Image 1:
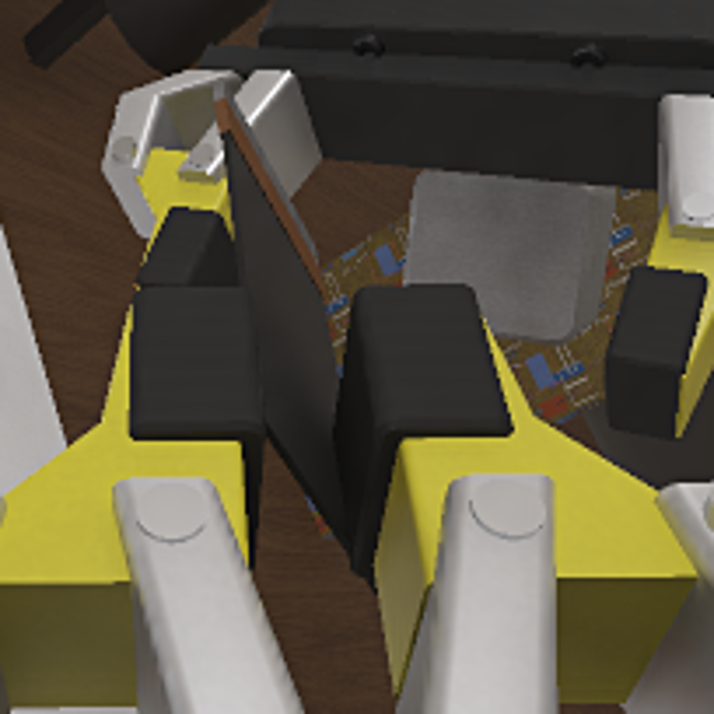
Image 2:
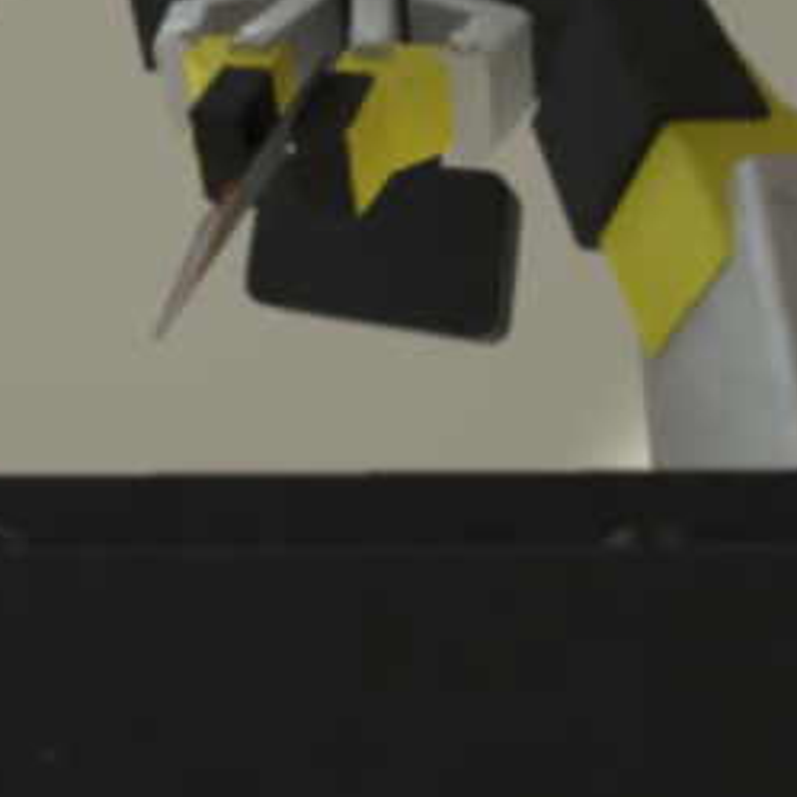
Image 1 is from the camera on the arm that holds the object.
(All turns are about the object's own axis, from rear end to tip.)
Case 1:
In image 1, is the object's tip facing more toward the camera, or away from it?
Away

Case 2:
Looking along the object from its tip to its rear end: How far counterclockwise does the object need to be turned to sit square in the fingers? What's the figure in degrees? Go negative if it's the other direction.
27.2

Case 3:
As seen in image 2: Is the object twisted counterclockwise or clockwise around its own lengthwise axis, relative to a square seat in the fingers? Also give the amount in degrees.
Clockwise, 27.2°

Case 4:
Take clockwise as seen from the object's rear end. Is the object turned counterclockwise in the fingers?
Yes
